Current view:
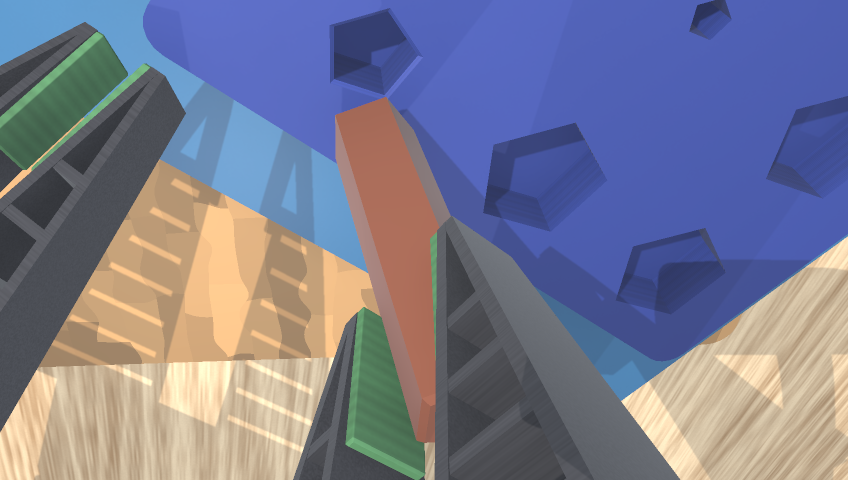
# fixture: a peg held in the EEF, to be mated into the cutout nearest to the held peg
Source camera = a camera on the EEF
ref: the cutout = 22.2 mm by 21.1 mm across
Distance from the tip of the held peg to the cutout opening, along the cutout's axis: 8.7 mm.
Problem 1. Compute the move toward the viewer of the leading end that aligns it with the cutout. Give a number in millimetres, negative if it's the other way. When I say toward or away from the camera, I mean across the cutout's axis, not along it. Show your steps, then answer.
Leading end at (370, 131), cutout at (372, 56)
Gap along the axis ≈ 8.7 mm
Pushed straight in, it lands at (368, 115)
Its miss has a component of 58.4 px away from the viewer
Scale that way ≈ 3.6 px/mm
Offset = 58.4 / 3.6 = 16.2 mm
Answer: 16.2

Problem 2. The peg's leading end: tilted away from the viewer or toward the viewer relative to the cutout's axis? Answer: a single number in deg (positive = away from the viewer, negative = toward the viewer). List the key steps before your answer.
Leading end at (370, 131)
50 mm back along its center line: (420, 271)
If it were straight, that would be at (382, 255)
The difference has a component of 23.8 px away from the viewer
At about 3.8 px/mm, that's 23.8 / 3.8 = 6.3 mm
Its rear end leans asin(6.3 / 50) = 7° that way, so its leading end points toward the viewer
Answer: -7

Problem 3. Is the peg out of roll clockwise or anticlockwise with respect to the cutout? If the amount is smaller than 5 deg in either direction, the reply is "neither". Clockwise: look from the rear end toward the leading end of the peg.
neither

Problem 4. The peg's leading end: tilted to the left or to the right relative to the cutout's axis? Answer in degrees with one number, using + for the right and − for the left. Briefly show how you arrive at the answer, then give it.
Leading end at (370, 131)
50 mm back along its center line: (420, 271)
If it were straight, that would be at (382, 255)
The difference has a component of 36.0 px to the right
At about 4.96 px/mm, that's 36.0 / 4.96 = 7.3 mm
Its rear end leans asin(7.3 / 50) = 8° that way, so its leading end points to the left
Answer: -8
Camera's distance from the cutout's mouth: 18.1 cm
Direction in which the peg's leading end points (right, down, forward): [-0.26, -0.68, 0.68]
